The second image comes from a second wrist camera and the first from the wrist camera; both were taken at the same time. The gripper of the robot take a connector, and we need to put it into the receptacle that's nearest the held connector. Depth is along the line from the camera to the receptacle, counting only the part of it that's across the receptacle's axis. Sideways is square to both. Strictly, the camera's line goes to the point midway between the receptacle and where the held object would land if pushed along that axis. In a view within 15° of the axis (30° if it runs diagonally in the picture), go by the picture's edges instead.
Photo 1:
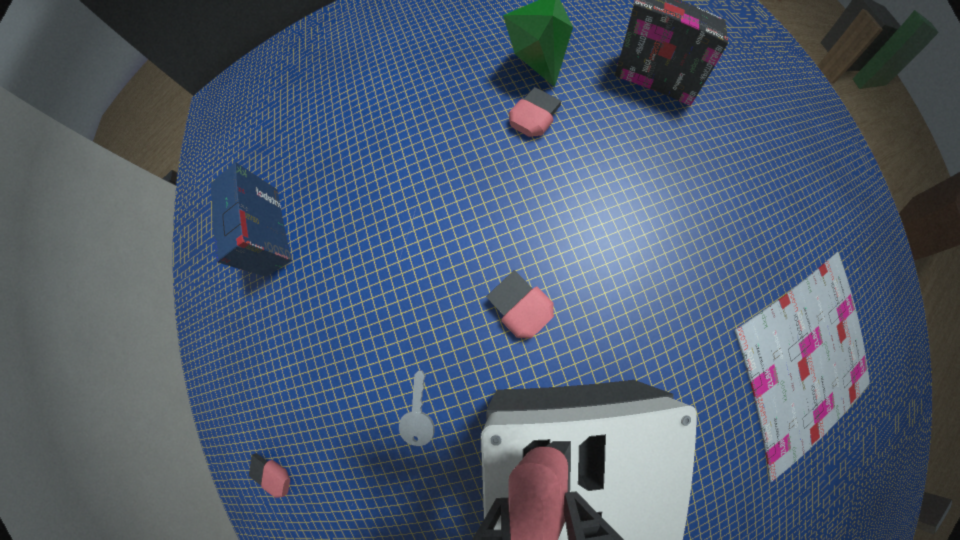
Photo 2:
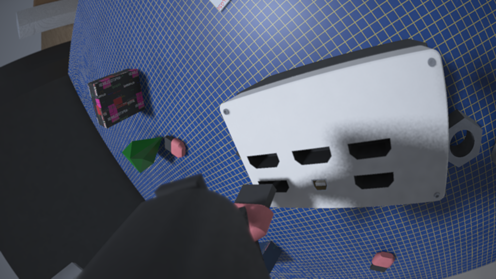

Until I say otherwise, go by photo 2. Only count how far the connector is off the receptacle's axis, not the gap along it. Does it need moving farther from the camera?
Yes.

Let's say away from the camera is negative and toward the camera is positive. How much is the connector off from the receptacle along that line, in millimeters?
+2.3 mm

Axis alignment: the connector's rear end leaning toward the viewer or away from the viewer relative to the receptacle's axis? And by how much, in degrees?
11.6° away

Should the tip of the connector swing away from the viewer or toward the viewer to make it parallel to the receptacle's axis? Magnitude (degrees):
11.6° away

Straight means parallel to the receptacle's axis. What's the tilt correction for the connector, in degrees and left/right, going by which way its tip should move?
11.6° right

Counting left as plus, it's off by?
6.3 mm

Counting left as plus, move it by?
-6.3 mm
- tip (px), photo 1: (556, 471)
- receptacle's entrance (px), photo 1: (536, 468)
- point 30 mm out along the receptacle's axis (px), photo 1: (540, 506)
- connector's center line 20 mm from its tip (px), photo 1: (542, 497)
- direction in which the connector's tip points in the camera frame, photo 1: [0.40, 0.18, 0.90]
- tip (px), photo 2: (260, 188)
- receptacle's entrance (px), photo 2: (273, 186)
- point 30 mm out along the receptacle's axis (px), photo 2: (252, 217)
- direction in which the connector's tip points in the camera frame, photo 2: [0.37, -0.68, 0.63]
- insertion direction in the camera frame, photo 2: [0.49, -0.45, 0.75]
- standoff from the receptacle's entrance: 10.2 mm
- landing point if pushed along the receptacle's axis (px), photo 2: (267, 179)
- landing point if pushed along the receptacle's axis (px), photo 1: (553, 461)

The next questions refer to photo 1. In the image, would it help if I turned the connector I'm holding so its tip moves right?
No

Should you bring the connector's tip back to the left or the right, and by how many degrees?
The left, 16.2°
